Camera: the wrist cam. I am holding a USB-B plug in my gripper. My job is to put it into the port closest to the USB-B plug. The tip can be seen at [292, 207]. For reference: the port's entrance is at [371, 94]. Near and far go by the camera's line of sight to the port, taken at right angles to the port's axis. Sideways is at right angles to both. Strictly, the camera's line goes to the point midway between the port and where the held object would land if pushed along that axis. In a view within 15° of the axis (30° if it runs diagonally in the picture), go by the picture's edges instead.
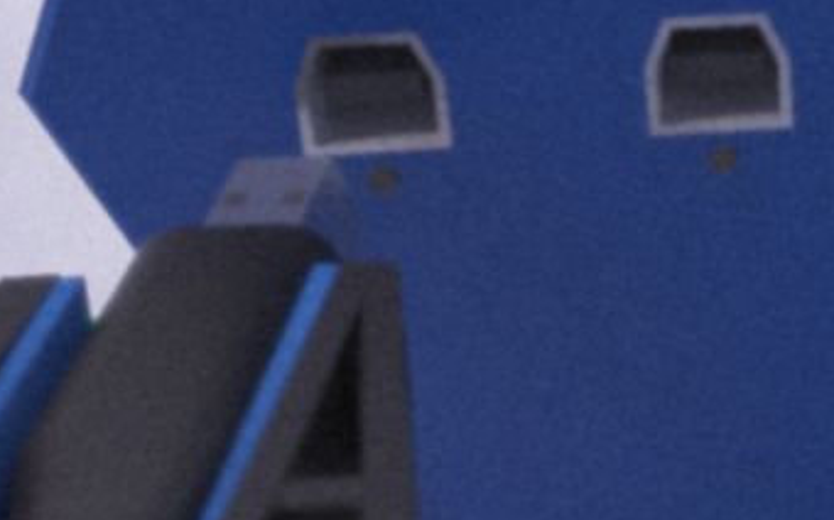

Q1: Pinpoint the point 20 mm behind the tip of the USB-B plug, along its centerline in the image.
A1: [208, 383]
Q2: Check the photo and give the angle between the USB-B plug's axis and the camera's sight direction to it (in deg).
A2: 31
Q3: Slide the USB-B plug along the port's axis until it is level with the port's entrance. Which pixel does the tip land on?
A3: [316, 133]
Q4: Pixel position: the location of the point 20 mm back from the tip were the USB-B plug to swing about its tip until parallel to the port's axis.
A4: [226, 411]
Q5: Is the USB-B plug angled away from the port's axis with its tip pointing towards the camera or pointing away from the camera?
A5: away
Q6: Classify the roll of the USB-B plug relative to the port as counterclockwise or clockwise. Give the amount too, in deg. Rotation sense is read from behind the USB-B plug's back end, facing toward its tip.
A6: 0°
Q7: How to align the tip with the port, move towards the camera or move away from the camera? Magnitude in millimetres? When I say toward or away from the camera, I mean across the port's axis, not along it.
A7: 4.0 mm towards
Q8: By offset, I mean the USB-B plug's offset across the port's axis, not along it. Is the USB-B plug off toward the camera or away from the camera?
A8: away from the camera
